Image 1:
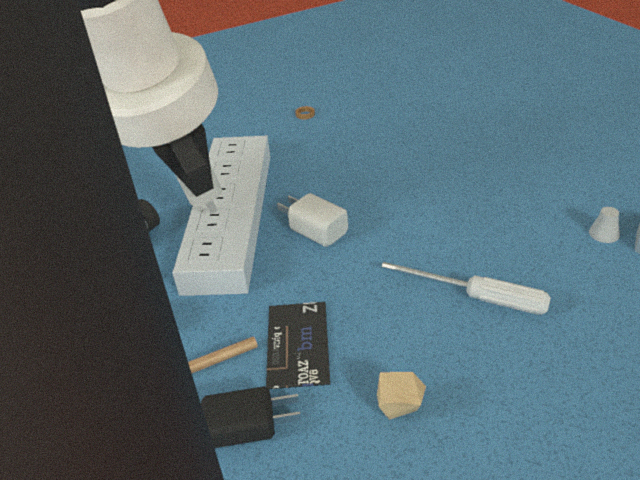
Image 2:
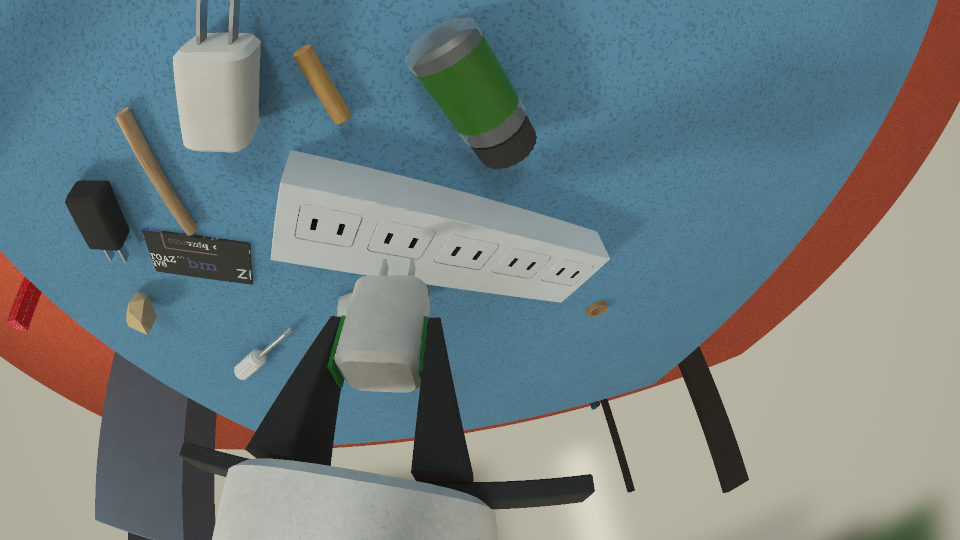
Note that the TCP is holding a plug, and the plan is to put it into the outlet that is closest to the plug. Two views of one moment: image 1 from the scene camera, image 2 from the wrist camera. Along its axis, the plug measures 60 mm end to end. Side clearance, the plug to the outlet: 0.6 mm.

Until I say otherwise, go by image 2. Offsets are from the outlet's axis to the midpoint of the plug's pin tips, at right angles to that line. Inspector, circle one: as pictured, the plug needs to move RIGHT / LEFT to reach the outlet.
Right

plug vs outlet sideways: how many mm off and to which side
1 mm, left

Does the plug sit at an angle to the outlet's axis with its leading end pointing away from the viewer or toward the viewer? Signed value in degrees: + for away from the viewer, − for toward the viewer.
11

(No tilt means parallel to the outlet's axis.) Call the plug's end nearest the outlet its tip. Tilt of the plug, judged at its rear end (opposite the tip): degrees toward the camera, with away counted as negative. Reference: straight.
11°

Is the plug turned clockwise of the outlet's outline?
No.

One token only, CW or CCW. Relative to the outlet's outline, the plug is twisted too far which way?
CCW

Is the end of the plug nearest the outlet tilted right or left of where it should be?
right

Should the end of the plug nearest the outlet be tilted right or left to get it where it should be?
left

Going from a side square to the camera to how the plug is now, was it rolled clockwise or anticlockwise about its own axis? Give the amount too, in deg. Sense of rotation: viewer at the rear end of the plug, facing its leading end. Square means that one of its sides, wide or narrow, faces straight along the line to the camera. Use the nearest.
anticlockwise, 17°
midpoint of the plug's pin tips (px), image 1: (211, 207)
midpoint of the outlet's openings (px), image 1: (213, 219)
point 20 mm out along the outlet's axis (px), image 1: (208, 199)
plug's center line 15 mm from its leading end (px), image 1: (205, 194)
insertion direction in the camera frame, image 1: [0.07, 0.78, 0.63]
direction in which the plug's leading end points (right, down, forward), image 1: [0.17, 0.59, 0.79]
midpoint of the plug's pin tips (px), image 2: (399, 263)
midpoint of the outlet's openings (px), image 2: (401, 240)
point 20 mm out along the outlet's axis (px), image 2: (403, 274)
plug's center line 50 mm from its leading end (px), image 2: (382, 354)
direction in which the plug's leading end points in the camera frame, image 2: [-0.01, -0.66, 0.75]
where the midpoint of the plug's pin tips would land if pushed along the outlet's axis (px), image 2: (398, 241)
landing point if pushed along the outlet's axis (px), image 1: (214, 220)

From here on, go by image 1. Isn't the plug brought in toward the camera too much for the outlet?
Yes
